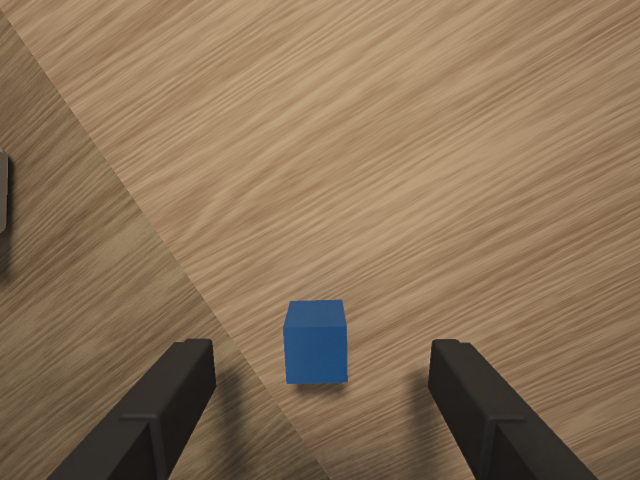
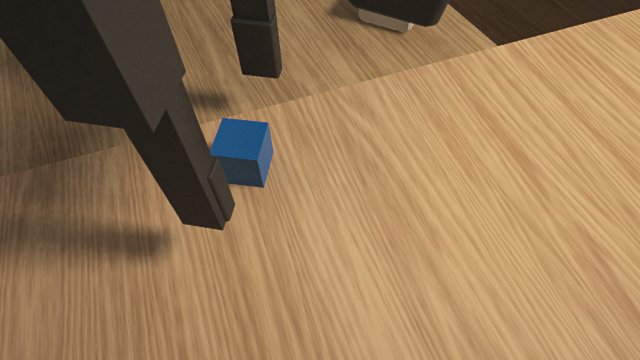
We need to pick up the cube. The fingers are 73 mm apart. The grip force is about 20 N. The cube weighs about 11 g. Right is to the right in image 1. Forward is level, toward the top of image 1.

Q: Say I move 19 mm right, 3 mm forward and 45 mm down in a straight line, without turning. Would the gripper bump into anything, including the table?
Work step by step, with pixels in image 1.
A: Path of the gripper's tip: (321, 364) to (360, 300)
Height above the table: 31 mm to -14 mm
After 34 mm, a finger hits the table at (448, 334).
Answer: Yes.
